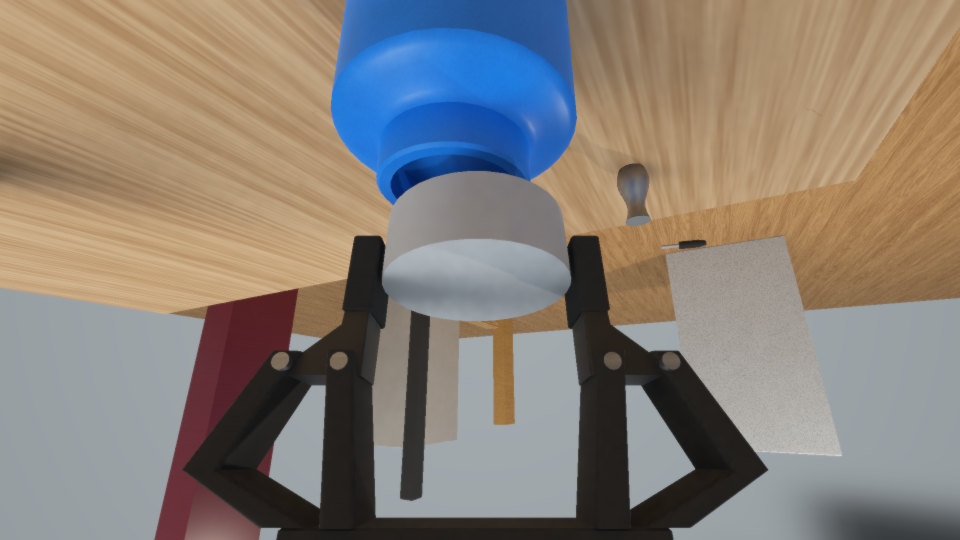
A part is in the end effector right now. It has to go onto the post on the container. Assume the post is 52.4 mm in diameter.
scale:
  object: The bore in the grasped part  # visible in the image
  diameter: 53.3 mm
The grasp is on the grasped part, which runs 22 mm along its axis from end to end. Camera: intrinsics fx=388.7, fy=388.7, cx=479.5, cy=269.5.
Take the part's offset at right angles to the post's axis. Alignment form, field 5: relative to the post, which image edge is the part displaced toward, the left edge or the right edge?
Right edge
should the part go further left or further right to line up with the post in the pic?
further left
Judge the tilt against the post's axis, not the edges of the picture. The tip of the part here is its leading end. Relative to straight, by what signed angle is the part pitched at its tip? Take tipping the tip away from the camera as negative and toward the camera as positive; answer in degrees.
-10°
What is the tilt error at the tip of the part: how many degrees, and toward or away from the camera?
10° away from the camera
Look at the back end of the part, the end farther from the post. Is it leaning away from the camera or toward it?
Toward it
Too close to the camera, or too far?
Too far.
